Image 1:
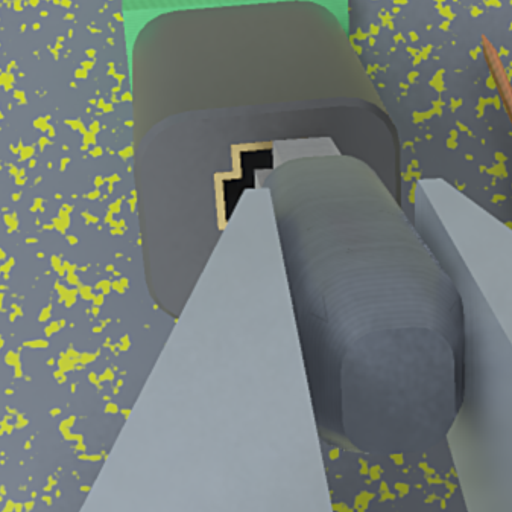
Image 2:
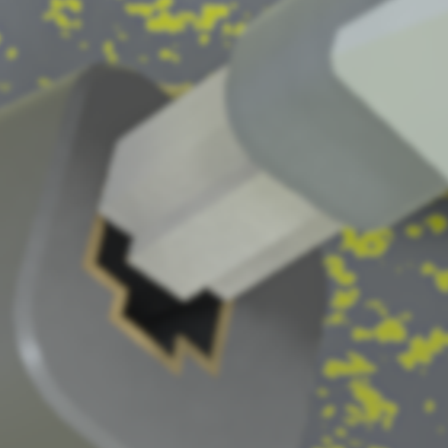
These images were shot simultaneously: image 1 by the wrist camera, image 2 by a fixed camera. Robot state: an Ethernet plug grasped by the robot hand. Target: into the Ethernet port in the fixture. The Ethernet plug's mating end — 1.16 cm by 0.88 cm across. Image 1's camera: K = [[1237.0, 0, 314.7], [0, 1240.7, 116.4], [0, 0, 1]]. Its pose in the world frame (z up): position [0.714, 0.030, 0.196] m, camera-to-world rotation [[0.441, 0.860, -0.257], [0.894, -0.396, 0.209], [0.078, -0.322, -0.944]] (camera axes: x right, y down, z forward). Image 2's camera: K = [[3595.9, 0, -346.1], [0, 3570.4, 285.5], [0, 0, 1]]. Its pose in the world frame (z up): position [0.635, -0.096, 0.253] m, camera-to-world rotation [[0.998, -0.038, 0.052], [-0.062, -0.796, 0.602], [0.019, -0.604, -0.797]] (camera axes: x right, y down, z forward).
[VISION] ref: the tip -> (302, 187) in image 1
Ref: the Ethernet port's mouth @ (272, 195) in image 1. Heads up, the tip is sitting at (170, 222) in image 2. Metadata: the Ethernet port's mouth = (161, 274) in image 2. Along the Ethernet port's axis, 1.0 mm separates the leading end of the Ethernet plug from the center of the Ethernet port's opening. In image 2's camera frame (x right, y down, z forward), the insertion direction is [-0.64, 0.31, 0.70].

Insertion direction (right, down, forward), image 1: [-0.14, -0.37, 0.92]
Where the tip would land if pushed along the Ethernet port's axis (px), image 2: (159, 227)
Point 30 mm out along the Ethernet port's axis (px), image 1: (307, 332)
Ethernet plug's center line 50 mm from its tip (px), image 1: (385, 363)
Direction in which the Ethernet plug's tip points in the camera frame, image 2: [-0.52, 0.40, 0.75]
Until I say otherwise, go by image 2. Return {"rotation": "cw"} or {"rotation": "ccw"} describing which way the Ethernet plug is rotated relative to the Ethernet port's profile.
{"rotation": "cw"}
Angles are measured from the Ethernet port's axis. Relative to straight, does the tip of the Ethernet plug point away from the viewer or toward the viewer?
away
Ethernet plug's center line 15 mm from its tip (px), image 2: (312, 128)
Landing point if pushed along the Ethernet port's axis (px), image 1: (301, 183)
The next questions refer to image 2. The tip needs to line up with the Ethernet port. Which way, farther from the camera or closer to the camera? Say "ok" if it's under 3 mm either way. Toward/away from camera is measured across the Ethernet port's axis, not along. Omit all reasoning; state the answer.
ok
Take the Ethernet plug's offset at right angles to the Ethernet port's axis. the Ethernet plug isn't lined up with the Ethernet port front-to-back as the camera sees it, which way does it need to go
forward, toward the camera
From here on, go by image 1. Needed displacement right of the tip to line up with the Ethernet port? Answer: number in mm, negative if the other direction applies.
-3.6
